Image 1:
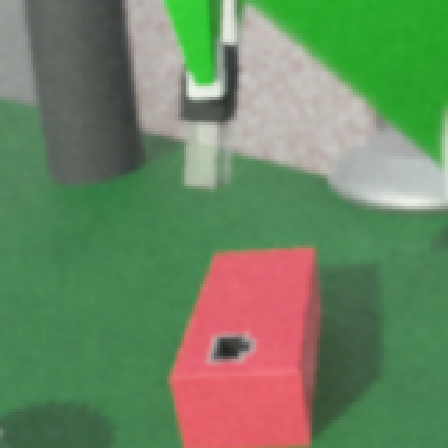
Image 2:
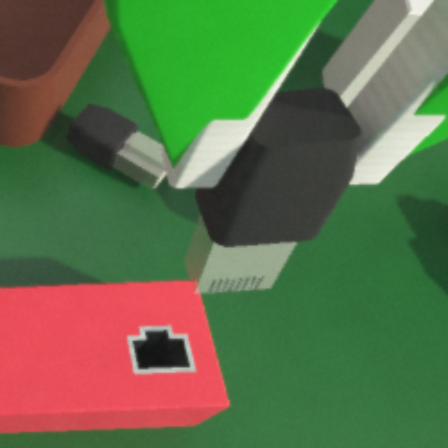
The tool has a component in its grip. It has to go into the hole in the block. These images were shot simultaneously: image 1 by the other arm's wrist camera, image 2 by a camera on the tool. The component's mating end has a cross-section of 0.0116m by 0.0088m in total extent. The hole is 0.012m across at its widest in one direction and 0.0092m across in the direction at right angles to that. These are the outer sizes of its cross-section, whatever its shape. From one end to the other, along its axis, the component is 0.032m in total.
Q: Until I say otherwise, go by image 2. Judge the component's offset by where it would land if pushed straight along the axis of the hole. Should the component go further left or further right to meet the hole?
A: right

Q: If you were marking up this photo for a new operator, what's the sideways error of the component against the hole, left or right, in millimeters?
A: Left, 3.1 mm

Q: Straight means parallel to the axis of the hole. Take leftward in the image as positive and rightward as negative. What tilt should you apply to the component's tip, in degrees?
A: 7°

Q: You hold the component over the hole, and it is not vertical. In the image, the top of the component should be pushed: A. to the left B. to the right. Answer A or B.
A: B

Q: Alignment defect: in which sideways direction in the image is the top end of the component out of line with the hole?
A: Left

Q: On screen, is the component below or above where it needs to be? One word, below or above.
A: below

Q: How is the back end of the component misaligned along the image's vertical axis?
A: Tilted up

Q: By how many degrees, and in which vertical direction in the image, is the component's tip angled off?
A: 9° down

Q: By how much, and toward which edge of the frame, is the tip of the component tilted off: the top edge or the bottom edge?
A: 9° toward the bottom edge
